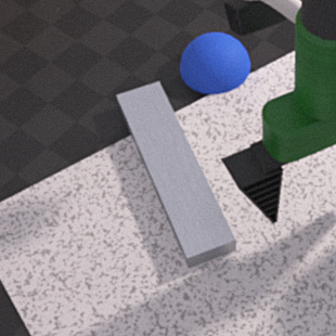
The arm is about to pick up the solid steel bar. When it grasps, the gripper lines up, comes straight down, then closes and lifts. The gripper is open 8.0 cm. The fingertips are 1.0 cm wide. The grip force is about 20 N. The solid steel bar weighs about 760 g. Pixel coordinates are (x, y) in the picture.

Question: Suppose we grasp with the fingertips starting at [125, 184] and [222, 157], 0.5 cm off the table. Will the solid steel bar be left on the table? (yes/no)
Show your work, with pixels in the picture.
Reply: Way in: clear.
The fingers overlap it by 1.0 cm from their tips.
Width at the pads: 3.9 cm
Once gripped, the pads press on it about 5° from head-on.
Weight: about 760 g
Center of mass: [172, 168], 0.1 cm horizontally from the middle of where it's gripped
The pads can hold that.
Answer: no
